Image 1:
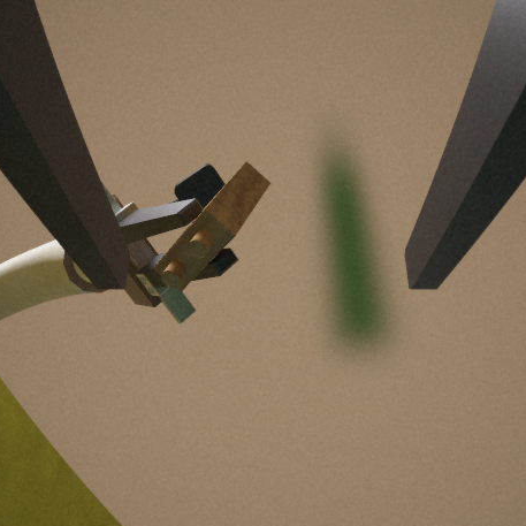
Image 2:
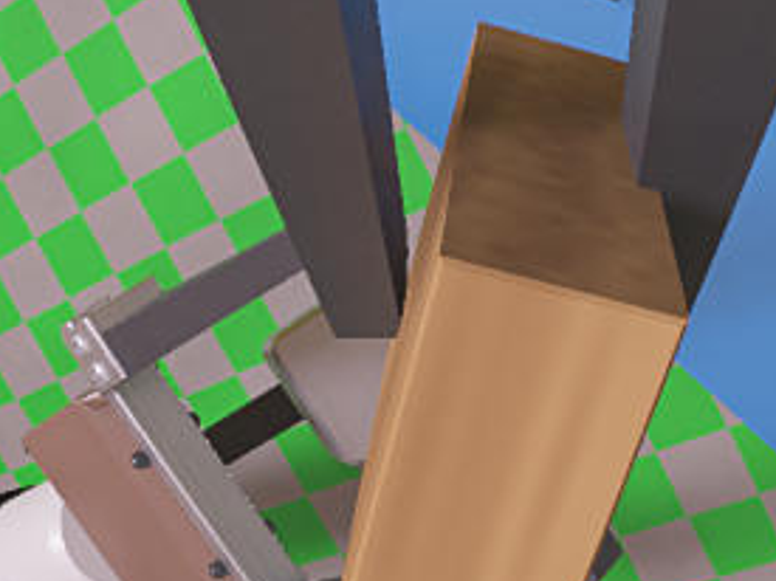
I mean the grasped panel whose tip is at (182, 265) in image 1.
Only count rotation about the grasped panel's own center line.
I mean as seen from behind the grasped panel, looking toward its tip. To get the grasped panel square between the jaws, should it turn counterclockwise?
Yes
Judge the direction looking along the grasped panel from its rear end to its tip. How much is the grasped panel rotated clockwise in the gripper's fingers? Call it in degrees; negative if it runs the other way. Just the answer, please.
+16
